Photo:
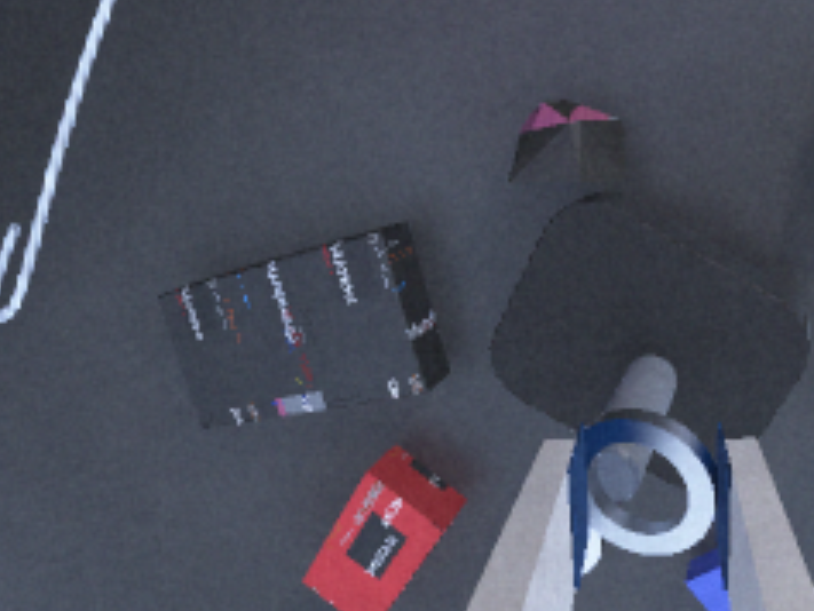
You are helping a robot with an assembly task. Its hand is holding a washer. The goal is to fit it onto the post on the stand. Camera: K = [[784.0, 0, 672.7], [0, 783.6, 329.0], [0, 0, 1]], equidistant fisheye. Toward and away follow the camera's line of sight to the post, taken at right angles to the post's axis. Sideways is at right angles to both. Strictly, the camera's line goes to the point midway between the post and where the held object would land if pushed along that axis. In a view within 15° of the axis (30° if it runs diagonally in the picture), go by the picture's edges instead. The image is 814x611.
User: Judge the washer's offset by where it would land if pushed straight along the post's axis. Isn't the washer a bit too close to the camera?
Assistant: Yes
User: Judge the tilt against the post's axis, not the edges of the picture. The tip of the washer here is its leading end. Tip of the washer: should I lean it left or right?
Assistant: Left.
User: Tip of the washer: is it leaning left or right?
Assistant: Right.
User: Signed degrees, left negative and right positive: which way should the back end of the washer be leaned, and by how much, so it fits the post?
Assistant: +8°
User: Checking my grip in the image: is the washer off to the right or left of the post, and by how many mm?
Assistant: Right, 6.3 mm
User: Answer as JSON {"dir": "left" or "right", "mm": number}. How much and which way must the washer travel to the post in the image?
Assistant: {"dir": "left", "mm": 6.3}
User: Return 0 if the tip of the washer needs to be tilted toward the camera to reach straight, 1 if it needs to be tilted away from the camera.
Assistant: 1
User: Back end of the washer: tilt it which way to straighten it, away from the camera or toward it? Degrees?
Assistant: Toward the camera, 9°
